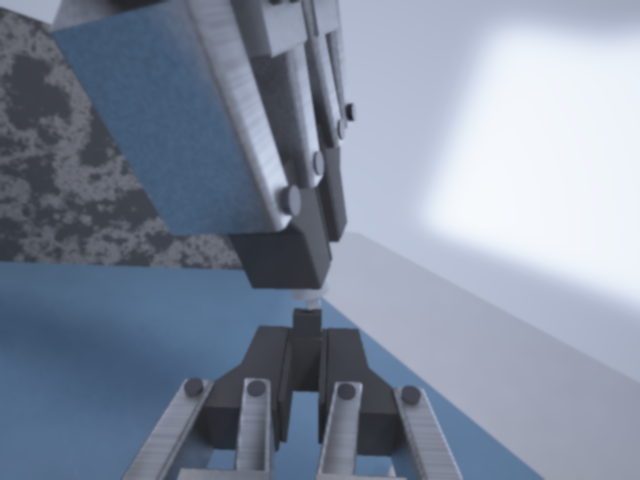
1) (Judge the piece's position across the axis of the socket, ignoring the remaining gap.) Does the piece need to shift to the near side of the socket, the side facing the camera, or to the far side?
far
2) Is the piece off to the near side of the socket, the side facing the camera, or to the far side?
near
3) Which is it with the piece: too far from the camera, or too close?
Too close to the camera, 4.2 mm.
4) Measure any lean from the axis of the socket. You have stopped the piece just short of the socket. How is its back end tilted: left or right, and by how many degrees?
Left, 12°
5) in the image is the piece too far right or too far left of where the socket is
too far right
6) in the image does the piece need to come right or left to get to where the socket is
left
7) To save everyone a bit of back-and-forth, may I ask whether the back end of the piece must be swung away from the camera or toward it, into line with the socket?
Away
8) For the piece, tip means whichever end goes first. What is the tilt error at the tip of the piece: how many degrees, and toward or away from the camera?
18° away from the camera
